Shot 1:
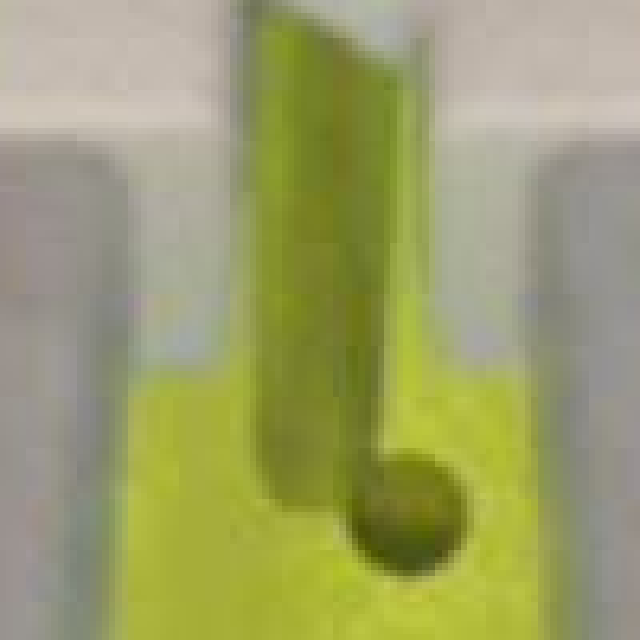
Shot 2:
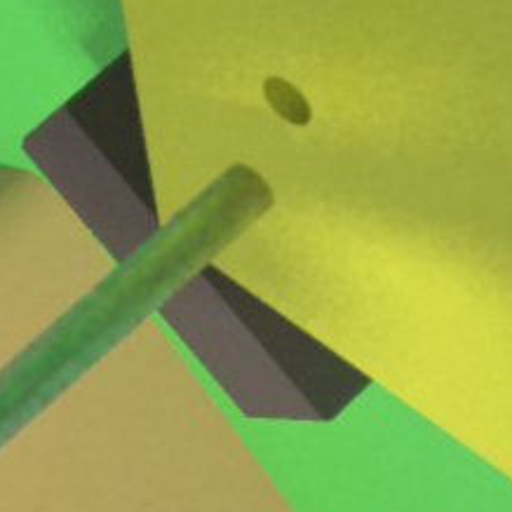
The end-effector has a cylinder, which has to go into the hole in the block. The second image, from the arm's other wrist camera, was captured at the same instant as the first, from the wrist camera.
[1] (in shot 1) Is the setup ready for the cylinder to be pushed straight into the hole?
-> Not yet. Shift the cylinder 4 mm to the right. Then push it straight in.
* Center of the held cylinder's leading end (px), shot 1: (316, 454)
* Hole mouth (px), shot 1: (407, 514)
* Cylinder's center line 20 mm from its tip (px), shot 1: (322, 226)
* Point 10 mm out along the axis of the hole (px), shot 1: (413, 417)
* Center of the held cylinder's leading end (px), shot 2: (251, 185)
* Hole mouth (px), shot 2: (286, 101)
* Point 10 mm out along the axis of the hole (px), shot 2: (200, 177)
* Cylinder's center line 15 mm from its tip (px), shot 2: (120, 302)
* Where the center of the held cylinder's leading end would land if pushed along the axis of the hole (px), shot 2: (306, 136)
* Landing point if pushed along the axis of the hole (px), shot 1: (315, 516)
